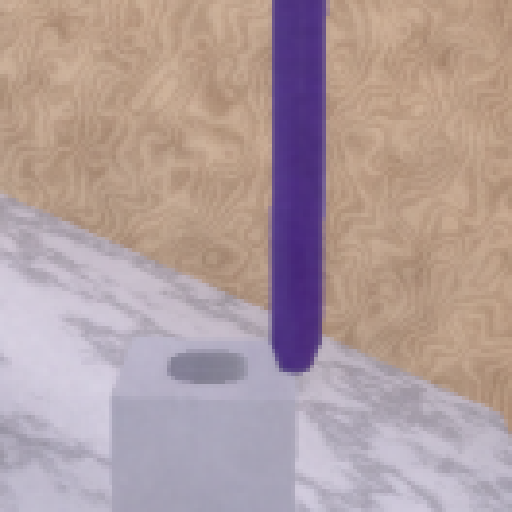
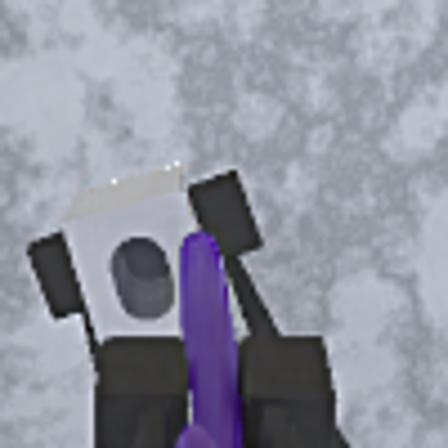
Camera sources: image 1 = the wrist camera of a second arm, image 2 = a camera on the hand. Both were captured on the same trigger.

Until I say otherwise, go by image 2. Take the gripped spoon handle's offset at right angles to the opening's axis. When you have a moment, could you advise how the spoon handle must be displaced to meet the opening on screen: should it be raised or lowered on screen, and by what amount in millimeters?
Lowered, 3.6 mm

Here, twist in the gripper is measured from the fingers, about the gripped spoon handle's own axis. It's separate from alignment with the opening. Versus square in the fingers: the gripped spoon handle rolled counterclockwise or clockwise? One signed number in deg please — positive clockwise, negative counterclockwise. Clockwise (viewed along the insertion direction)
-15

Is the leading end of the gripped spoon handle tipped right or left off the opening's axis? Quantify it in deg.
0°
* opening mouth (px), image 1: (208, 366)
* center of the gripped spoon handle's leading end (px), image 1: (294, 365)
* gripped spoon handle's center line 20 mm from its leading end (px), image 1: (297, 212)
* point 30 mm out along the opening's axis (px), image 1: (210, 133)
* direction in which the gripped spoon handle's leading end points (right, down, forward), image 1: [0.00, 0.98, 0.17]
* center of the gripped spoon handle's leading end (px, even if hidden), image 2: (202, 259)
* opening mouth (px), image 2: (143, 279)
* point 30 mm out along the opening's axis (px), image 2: (139, 317)
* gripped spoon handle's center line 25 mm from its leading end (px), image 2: (205, 289)
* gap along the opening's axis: 0.2 mm
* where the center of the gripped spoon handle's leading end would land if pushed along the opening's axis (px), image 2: (202, 259)
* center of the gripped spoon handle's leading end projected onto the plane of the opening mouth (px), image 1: (294, 366)
